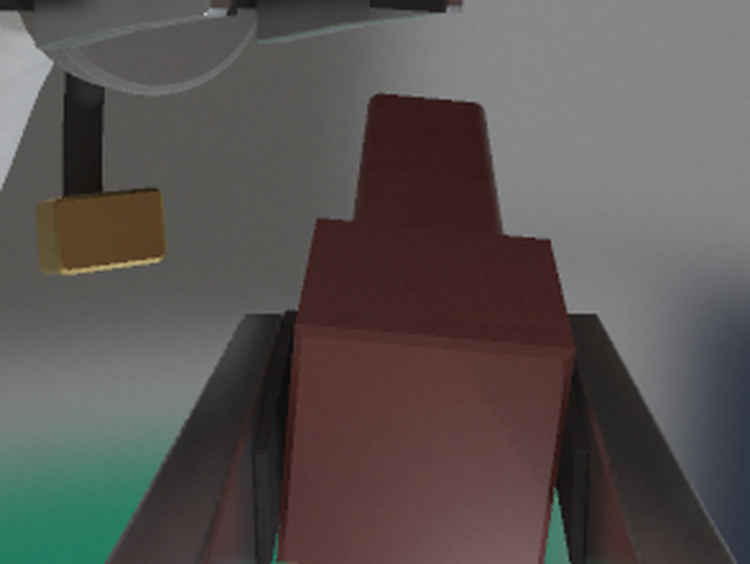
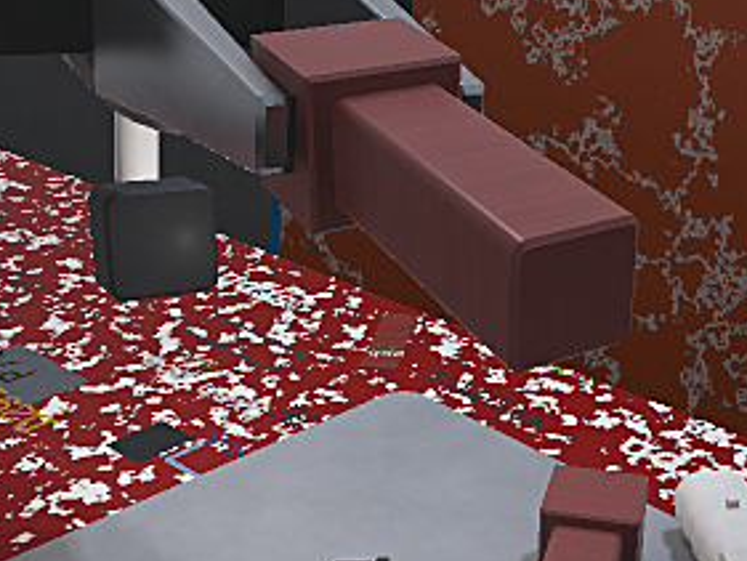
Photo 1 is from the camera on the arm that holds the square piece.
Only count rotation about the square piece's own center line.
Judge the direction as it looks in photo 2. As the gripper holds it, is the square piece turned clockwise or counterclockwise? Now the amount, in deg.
counterclockwise, 5.7°
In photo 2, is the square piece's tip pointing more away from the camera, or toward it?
toward
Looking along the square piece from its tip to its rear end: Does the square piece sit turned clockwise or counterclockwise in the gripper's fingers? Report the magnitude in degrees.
counterclockwise, 5.7°
